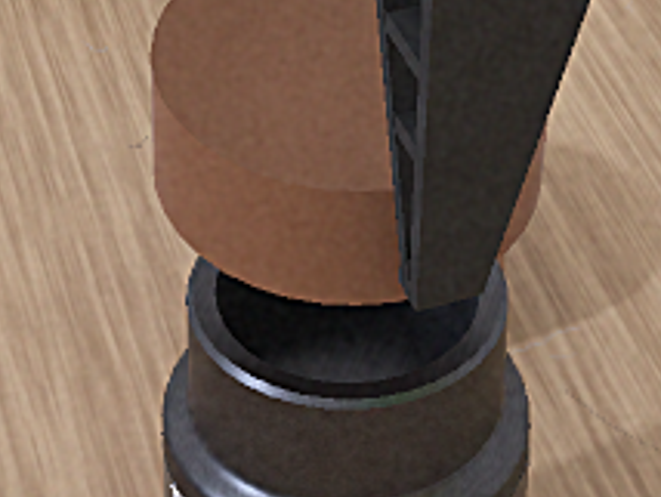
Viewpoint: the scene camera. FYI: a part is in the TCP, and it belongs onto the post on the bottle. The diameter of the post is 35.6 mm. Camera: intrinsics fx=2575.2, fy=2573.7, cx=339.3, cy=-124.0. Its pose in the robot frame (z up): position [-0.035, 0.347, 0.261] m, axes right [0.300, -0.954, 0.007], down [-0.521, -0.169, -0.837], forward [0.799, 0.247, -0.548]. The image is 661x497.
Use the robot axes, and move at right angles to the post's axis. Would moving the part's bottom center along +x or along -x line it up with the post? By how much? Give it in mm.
-x, 1 mm
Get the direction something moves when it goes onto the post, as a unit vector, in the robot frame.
[0.00, 0.00, -1.00]
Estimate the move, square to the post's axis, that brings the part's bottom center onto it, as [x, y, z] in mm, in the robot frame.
[-1.0, -0.5, 0.0]
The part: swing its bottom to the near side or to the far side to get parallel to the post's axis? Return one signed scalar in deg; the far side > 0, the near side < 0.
-3
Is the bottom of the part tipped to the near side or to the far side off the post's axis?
Far side
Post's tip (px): (347, 288)
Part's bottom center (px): (347, 165)
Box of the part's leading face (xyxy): [153, 40, 539, 306]
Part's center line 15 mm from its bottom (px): (351, 59)
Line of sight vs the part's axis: 47°
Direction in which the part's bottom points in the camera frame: [-0.03, 0.80, 0.59]
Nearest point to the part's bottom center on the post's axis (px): (348, 172)
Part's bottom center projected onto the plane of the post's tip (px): (346, 281)
